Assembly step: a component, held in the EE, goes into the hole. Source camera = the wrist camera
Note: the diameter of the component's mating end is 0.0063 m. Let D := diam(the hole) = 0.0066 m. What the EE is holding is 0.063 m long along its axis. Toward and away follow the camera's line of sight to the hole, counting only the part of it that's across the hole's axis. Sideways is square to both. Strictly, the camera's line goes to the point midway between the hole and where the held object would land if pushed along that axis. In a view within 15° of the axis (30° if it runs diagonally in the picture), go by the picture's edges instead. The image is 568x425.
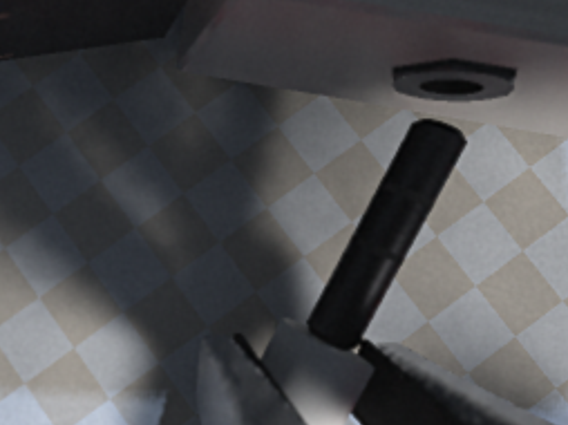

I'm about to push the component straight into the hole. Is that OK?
Not yet. Swing the component's tail end 19° right, pivoting on its leading end. Shift the component 2.5 mm toward the camera. Then guide it straight in.

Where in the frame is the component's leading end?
[442, 126]

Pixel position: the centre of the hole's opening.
[450, 86]

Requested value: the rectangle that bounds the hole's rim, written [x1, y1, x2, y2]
[419, 78, 484, 94]

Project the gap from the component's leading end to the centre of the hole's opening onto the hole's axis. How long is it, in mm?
4.2 mm

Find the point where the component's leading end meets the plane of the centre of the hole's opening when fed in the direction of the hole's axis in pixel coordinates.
[446, 92]

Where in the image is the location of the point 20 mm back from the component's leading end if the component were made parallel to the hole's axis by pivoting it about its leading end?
[424, 289]

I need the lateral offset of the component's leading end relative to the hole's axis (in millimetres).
2.5
